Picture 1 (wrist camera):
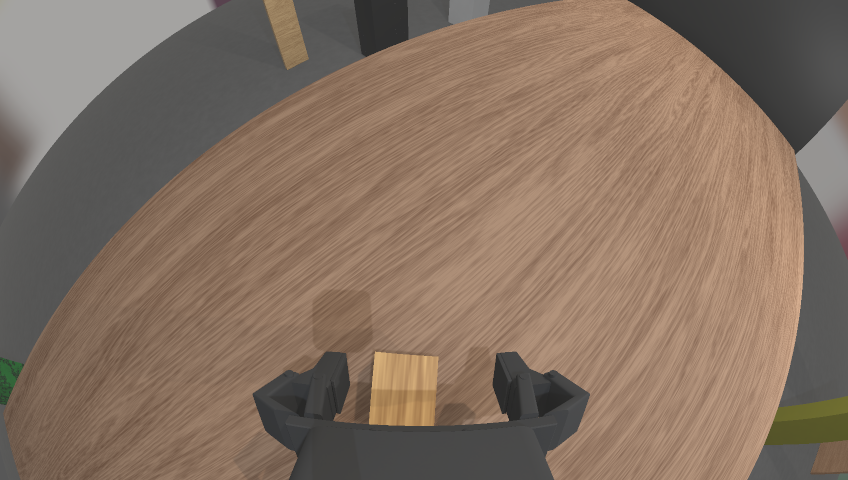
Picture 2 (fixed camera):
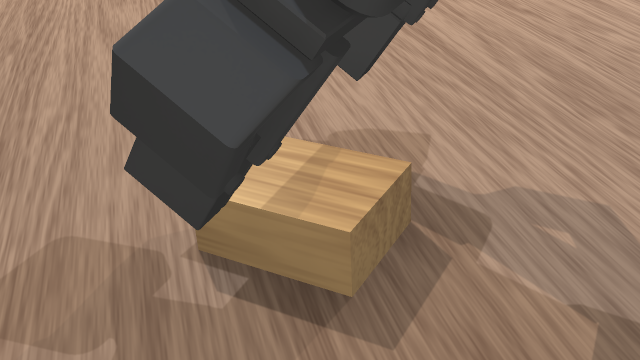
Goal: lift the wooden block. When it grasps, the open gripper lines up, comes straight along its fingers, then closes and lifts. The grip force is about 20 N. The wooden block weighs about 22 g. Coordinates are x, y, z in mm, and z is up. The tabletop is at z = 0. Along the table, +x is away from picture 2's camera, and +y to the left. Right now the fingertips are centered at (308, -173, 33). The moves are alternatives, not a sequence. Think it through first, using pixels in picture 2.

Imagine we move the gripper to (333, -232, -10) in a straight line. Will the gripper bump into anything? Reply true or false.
Path of the gripper's tip: (271, 108) to (460, 185)
Height above the table: 33 mm to -10 mm
After 18 mm, a finger hits the wooden block at (291, 216).
Answer: true

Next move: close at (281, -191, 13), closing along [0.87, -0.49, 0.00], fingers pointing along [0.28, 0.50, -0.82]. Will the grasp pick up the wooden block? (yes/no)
Open fingertips: (254, 307) and (402, 151)
Their height above the table: 13 mm
Way in: clear.
The fingers overlap it by 12 mm from their tips.
Width at the pads: 38 mm
Once gripped, the pads press on it head-on.
Weight: about 22 g
Center of mass: (304, 206)
The pads can hold that.
Answer: yes

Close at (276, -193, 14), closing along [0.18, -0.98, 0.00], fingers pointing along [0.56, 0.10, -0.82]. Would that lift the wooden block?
Open fingertips: (189, 247) and (497, 203)
Their height above the table: 14 mm
Way in: clear.
The fingers overlap it by 12 mm from their tips.
They meet a corner or a slope.
That's too steep for friction to hold.
Answer: No

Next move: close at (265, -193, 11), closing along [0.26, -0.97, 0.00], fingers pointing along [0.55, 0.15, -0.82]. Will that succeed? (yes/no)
Open fingertips: (185, 291) and (501, 227)
Their height above the table: 11 mm
Way in: clear.
The fingers overlap it by 8 mm from their tips.
They only catch its edge, so the first finger pushes it aside.
Answer: no

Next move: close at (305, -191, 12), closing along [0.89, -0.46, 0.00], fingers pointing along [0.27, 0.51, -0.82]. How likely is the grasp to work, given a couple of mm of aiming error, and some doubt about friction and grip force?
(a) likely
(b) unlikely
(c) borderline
Open fingertips: (266, 248) and (391, 120)
Their height above the table: 12 mm
Way in: clear.
The fingers overlap it by 17 mm from their tips.
Width at the pads: 37 mm
Once gripped, the pads press on it head-on.
Weight: about 22 g
Center of mass: (304, 206)
The pads can hold that.
Answer: a

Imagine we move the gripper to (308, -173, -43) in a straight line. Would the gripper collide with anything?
Path of the gripper's tip: (271, 108) to (290, 316)
Height above the table: 33 mm to -43 mm
After 27 mm, a finger hits the table at (214, 321).
Answer: Yes.
